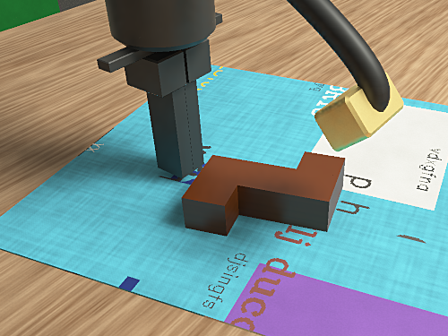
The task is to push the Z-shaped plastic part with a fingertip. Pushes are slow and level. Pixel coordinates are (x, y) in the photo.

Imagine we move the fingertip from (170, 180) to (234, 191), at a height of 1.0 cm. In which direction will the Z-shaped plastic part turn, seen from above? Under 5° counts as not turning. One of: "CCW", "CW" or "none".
none
